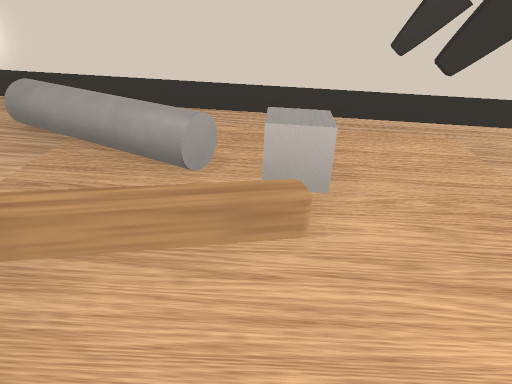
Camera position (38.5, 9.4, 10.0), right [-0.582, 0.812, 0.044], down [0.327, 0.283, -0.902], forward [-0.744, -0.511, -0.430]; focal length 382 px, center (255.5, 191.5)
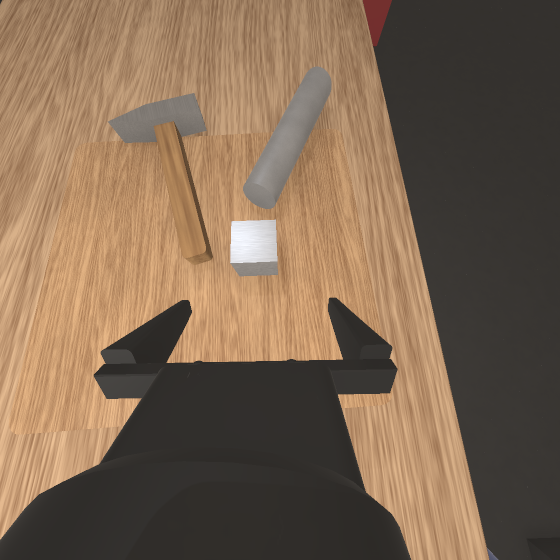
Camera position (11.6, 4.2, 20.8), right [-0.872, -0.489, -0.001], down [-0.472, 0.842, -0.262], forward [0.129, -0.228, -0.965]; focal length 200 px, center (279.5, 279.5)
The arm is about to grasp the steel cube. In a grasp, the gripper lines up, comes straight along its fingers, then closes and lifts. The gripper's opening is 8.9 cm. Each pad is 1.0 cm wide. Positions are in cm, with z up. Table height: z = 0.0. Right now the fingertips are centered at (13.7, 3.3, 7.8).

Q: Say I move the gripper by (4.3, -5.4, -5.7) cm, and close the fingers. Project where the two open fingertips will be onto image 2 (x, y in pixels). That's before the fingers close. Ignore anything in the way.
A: (211, 246) and (299, 245)

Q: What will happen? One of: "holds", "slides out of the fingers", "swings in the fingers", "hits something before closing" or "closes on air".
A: holds

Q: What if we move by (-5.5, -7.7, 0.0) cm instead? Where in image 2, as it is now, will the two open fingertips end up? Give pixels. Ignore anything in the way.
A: (319, 248) and (446, 246)

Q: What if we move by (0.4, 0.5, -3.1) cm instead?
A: (200, 314) and (312, 312)

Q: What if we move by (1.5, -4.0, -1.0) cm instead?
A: (211, 252) and (329, 250)

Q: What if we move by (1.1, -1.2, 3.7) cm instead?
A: (154, 262) and (335, 259)
